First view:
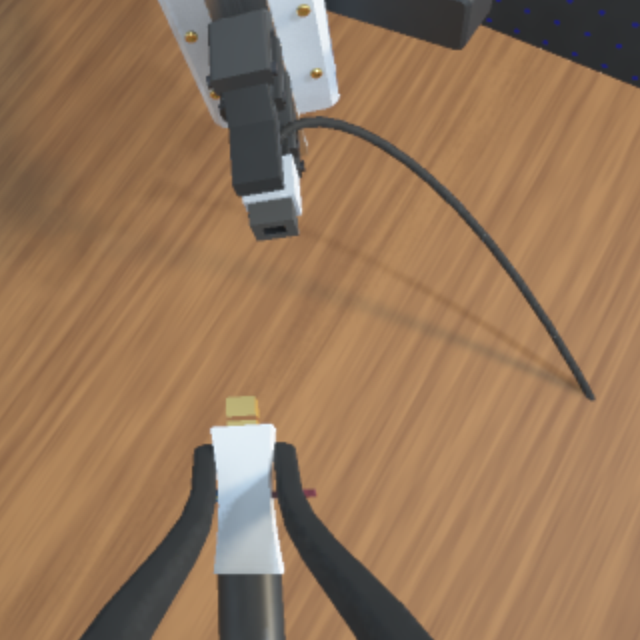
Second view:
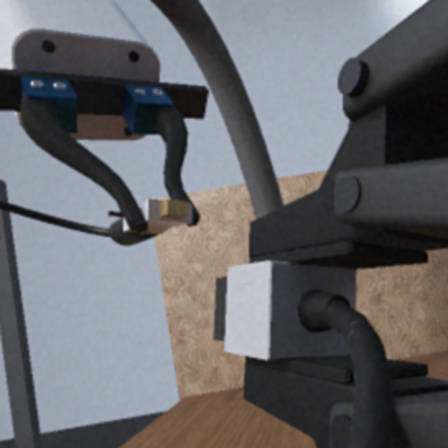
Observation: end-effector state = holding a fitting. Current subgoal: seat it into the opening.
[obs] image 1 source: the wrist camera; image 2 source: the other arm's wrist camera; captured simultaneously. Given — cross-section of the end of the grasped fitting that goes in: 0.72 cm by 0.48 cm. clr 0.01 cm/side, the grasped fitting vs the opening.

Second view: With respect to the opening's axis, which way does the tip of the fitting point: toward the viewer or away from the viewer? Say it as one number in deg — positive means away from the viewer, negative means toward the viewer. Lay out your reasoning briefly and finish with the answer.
Tip at (178, 207)
50 mm back along its center line: (136, 227)
If it were straight, that would be at (136, 227)
The difference has a component of 0.0 px away from the viewer
At about 2.47 px/mm, that's 0.0 / 2.47 = 0.0 mm
Its back end leans asin(0.0 / 50) = 0° that way
Answer: 0
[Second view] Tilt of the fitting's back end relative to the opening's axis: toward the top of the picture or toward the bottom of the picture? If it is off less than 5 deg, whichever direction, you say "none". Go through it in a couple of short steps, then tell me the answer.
Tip at (178, 207)
50 mm back along its center line: (136, 227)
If it were straight, that would be at (136, 227)
The difference has a component of 0.0 px toward the top of the picture
At about 2.45 px/mm, that's 0.0 / 2.45 = 0.0 mm
Its back end leans asin(0.0 / 50) = 0° that way
Answer: none
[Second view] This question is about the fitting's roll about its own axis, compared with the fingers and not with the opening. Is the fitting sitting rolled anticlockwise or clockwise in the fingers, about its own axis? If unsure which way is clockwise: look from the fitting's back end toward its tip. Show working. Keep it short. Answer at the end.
Across its tip, its midline runs from (177, 214) to (178, 200)
Square in the fingers, that would run from (179, 214) to (176, 200)
So it's rolled about 11° anticlockwise
Answer: Anticlockwise
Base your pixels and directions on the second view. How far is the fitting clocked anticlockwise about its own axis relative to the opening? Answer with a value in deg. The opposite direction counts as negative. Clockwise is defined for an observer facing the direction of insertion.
-2
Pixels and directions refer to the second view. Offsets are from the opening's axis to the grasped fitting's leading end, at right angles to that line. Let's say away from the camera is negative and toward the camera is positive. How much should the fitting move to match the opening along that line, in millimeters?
+16.3 mm
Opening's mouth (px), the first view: (274, 230)
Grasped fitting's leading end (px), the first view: (242, 398)
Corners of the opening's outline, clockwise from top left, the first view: (262, 229), (284, 225), (286, 232), (265, 235)
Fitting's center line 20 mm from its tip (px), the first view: (245, 482)
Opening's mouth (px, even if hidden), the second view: (247, 309)
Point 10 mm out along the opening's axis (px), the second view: (227, 308)
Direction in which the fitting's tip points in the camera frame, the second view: [0.60, -0.05, -0.80]
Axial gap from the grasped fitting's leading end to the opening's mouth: 63.1 mm
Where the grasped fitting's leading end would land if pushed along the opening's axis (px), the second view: (277, 159)
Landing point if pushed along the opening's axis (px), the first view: (233, 184)
